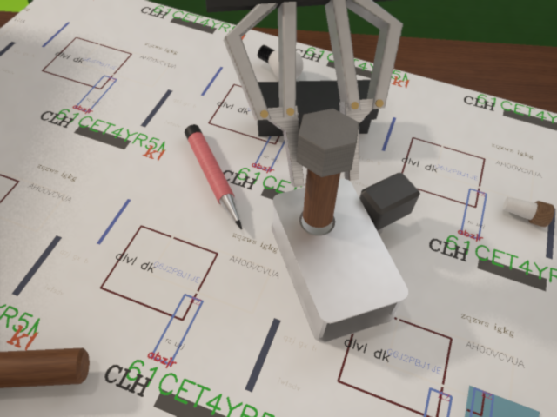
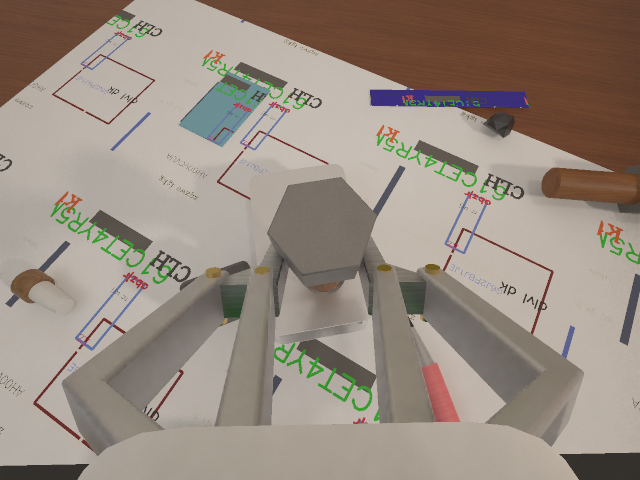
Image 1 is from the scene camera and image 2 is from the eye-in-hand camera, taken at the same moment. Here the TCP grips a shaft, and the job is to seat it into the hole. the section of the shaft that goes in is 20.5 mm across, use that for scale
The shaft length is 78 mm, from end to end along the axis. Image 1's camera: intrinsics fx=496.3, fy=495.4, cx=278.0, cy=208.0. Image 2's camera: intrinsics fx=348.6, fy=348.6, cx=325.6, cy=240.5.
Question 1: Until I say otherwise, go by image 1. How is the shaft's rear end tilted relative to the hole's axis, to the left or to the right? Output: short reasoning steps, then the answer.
Tip at (317, 217)
50 mm back along its center line: (324, 164)
If it were straight, that would be at (326, 170)
The difference has a component of 3.6 px to the left
At about 1.69 px/mm, that's 3.6 / 1.69 = 2.1 mm
Its rear end leans asin(2.1 / 50) = 2° that way, so its tip points to the right
Final answer: Left

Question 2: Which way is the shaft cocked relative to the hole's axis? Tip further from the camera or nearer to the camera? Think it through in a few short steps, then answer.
If it were straight, the shaft would be seen about 35° from end-on
It's seen about 40° from end-on
Its rear end leans 40 - 35 = 5° further from the camera, so its tip points nearer to the camera
Final answer: Nearer

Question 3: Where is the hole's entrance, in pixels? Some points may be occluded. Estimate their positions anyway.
(317, 220)

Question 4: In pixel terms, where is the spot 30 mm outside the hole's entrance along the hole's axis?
(322, 194)

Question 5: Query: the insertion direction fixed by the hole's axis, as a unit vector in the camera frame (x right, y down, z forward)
[-0.04, 0.57, 0.82]

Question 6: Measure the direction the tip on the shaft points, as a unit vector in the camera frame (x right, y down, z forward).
[-0.02, 0.66, 0.75]

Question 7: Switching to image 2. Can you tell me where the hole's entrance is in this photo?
(323, 273)

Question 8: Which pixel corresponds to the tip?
(323, 273)

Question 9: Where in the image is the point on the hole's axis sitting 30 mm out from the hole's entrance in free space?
(323, 252)

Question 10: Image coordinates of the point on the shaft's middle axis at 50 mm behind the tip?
(322, 247)

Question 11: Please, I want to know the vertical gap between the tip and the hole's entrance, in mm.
2.0 mm

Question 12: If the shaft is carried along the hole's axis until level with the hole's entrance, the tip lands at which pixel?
(323, 274)

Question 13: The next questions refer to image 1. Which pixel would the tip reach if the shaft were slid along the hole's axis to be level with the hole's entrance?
(317, 219)
